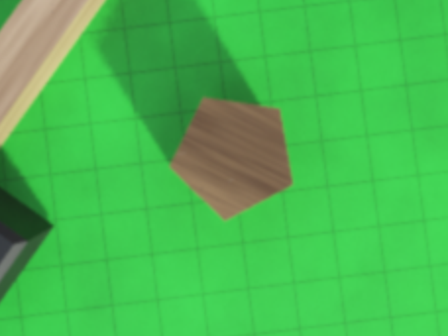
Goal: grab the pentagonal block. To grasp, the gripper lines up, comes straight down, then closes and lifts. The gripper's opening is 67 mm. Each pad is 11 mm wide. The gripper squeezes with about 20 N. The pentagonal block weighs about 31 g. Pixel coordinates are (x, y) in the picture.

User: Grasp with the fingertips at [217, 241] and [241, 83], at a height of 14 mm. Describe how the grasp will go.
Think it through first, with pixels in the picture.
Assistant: Way in: clear.
The fingers overlap it by 19 mm from their tips.
Width at the pads: 45 mm
Once gripped, the pads press on it head-on.
Weight: about 31 g
Center of mass: [230, 155], 3 mm horizontally from the middle of where it's gripped
The pads can hold that.
Answer: It's held firmly, and lifts cleanly.
